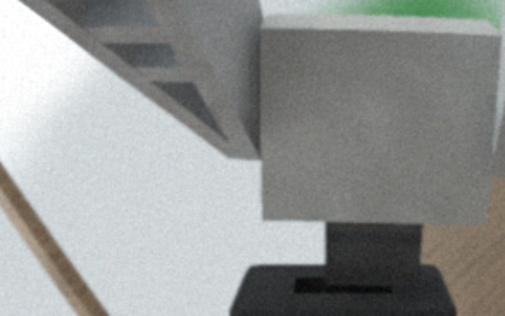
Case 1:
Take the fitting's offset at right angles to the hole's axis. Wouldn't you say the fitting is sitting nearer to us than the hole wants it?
No

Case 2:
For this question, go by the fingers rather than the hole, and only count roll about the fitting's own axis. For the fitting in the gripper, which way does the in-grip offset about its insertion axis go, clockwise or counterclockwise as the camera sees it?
counterclockwise

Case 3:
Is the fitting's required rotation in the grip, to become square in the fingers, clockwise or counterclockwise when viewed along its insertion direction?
Clockwise

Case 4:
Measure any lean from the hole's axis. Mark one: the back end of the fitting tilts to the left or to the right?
right

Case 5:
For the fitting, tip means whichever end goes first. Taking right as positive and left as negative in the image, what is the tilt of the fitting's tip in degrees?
-2°

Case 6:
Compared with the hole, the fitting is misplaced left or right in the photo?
Right

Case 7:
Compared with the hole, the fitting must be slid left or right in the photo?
Left

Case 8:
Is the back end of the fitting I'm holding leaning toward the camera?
Yes.
